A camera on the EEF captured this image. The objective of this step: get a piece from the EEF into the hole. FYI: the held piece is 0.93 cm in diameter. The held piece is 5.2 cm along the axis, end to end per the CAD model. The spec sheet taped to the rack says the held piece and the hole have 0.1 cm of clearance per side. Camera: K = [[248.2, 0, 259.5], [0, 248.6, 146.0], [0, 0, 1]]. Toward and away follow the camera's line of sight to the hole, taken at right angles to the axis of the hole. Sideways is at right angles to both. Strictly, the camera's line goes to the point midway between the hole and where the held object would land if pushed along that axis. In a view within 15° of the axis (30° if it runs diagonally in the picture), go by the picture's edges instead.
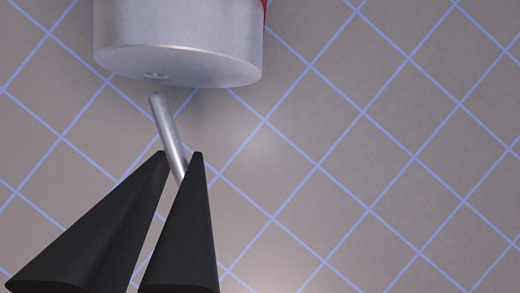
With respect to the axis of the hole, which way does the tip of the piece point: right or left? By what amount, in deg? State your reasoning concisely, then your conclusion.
Tip at x=153, y=91
30 mm back along its center line: x=173, y=148
If it were straight, that would be at x=153, y=151
The difference has a component of 20.3 px right
At about 2.11 px/mm, that's 20.3 / 2.11 = 9.6 mm
Its rear end leans asin(9.6 / 30) = 19° that way, so its tip points left
Final answer: 19° left
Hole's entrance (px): x=155, y=75
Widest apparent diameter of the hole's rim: 25 px
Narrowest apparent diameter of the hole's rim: 5 px
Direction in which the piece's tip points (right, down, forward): [-0.31, -0.95, -0.07]
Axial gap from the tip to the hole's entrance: 7.7 mm
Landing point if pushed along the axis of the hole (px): x=154, y=75
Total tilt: 20°
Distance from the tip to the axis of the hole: 0.8 mm
